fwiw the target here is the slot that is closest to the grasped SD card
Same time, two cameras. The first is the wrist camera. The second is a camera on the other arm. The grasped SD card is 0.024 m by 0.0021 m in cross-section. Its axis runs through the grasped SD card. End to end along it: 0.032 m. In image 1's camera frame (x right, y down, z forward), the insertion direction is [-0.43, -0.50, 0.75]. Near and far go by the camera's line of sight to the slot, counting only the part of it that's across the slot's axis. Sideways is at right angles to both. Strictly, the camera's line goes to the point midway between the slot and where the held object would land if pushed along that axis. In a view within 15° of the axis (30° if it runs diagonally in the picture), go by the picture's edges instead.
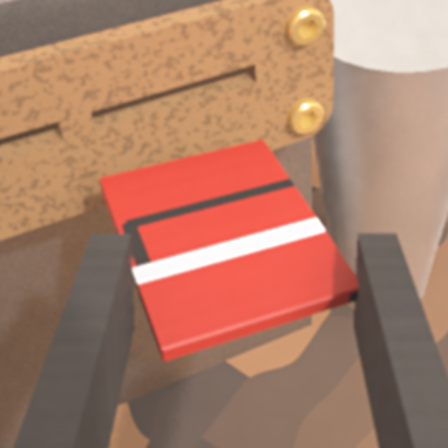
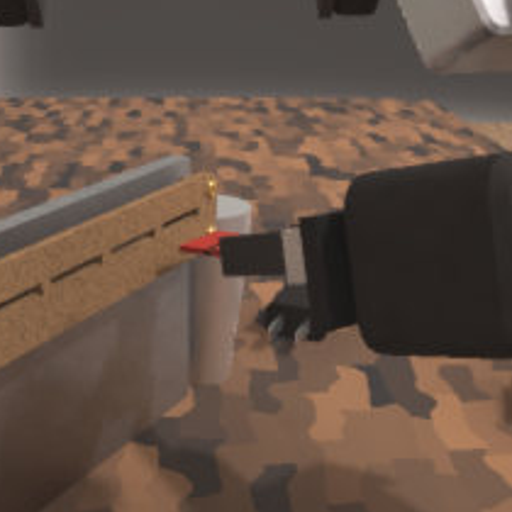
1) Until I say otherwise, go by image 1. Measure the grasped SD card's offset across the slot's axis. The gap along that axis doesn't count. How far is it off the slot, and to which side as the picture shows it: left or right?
4 mm to the left

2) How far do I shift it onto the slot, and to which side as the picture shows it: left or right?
4 mm to the right

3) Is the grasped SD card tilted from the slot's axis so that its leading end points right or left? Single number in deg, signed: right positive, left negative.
2

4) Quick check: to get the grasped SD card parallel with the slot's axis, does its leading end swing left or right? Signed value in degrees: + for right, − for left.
-2

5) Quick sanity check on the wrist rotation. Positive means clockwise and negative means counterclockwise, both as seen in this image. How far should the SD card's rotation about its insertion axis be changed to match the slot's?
-3°

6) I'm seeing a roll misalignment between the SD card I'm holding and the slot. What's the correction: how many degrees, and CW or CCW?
3° CCW

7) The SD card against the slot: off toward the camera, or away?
away

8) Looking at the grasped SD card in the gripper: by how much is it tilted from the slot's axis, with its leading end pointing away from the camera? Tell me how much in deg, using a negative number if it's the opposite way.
4

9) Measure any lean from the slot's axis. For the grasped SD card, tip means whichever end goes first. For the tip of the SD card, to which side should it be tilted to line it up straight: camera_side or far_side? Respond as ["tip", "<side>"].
["tip", "camera_side"]
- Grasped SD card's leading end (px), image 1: [183, 163]
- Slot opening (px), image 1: [177, 97]
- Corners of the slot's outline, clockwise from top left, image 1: [90, 112], [255, 64], [256, 83], [94, 131]
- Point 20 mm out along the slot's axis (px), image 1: [230, 179]
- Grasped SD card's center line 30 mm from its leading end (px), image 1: [260, 311]
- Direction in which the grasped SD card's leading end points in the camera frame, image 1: [-0.37, -0.46, 0.81]
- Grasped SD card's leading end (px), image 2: [198, 240]
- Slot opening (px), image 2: [180, 220]
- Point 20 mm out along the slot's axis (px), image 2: [233, 228]
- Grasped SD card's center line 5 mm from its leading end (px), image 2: [210, 242]
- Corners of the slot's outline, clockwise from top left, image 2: [161, 224], [198, 206], [198, 216], [161, 234]
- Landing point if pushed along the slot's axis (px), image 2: [176, 237]
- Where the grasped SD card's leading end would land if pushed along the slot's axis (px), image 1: [164, 130]
